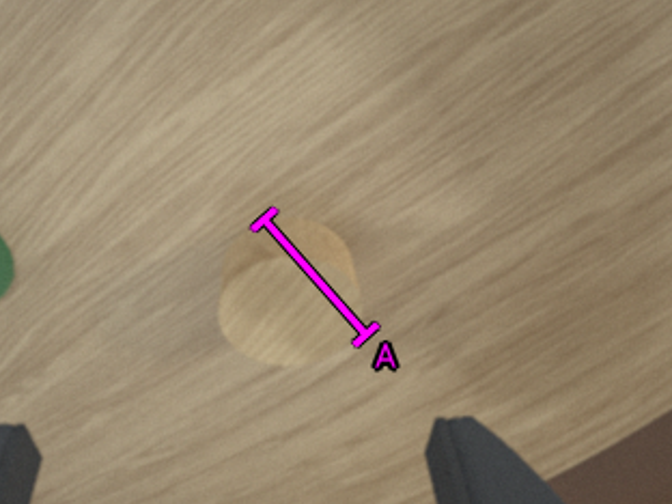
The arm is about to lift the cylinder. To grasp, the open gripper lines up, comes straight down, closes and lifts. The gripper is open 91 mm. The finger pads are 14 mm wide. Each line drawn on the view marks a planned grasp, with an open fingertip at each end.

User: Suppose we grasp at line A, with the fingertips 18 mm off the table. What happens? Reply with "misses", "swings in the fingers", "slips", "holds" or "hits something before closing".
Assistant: holds
